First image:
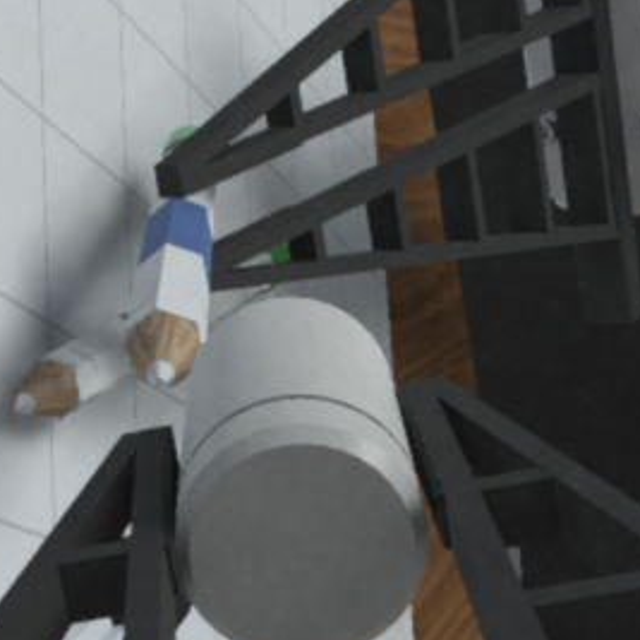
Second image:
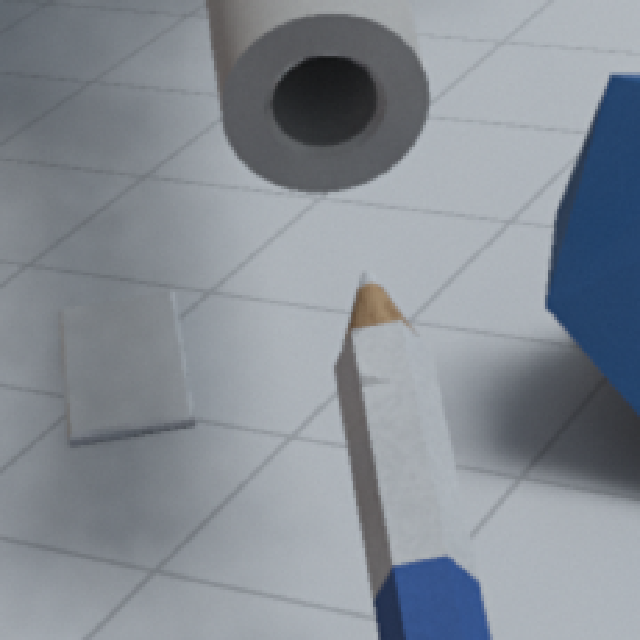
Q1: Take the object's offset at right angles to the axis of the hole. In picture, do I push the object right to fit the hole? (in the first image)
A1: Yes

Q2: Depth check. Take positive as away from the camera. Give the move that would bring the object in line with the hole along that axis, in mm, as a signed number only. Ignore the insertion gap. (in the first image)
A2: -2

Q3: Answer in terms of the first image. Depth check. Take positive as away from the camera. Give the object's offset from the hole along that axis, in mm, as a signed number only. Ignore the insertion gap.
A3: +2

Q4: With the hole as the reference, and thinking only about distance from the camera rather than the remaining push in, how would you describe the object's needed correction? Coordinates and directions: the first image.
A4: Closer to the camera
